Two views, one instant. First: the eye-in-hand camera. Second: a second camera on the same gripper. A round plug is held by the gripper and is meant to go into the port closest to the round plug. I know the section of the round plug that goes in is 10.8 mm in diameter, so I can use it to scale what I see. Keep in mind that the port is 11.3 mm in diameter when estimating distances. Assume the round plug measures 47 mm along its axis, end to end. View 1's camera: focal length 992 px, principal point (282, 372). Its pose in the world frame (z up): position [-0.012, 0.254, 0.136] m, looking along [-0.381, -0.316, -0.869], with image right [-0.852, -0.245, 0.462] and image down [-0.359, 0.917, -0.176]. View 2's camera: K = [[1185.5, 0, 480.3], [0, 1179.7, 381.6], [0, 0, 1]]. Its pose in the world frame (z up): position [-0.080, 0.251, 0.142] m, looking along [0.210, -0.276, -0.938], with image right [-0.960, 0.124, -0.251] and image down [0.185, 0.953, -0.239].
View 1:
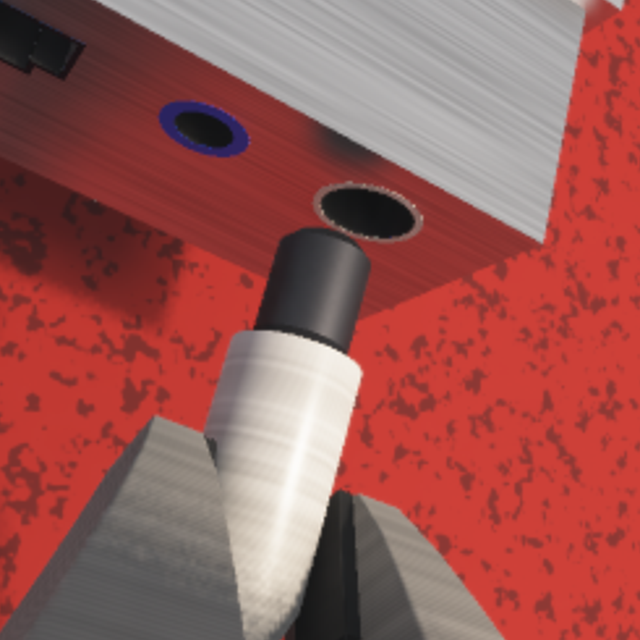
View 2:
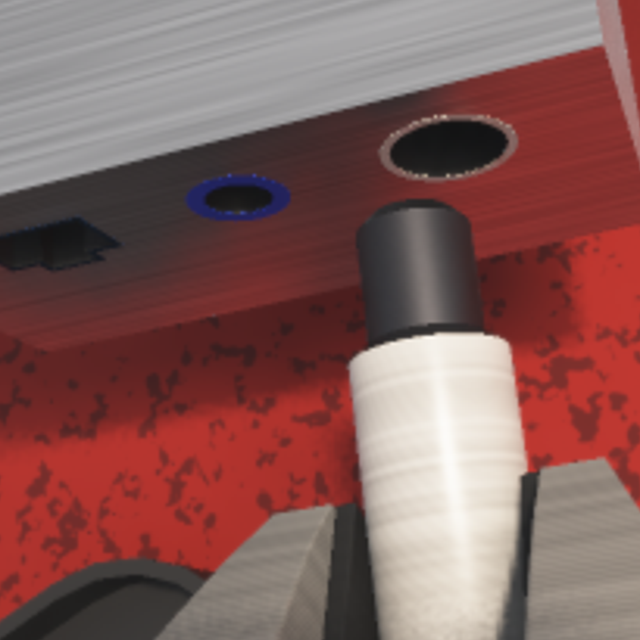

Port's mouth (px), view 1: (367, 213)
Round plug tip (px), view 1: (328, 243)
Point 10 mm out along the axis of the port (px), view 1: (348, 290)
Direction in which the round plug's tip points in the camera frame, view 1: [0.26, -0.92, 0.28]
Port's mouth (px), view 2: (448, 149)
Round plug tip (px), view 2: (411, 214)
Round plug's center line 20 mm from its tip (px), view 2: (437, 422)
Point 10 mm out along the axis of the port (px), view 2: (461, 246)
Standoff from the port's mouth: 6.1 mm
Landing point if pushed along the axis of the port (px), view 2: (404, 156)
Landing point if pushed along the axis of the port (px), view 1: (340, 196)
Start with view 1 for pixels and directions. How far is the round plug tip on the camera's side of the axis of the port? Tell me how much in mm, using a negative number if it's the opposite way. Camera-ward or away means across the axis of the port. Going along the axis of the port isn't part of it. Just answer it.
+2.5
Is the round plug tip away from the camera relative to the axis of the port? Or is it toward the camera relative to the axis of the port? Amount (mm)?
2.5 mm toward
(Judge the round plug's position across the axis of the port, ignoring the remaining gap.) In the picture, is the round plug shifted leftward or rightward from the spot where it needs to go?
It's shifted leftward.
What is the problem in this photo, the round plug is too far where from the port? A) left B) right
A
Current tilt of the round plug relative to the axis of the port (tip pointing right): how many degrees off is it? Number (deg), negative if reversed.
+1
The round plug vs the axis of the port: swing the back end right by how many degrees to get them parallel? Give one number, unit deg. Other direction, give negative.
+1
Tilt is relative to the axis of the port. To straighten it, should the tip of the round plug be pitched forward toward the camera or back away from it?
The tip should be pitched back away from the camera.
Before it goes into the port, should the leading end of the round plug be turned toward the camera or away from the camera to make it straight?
away
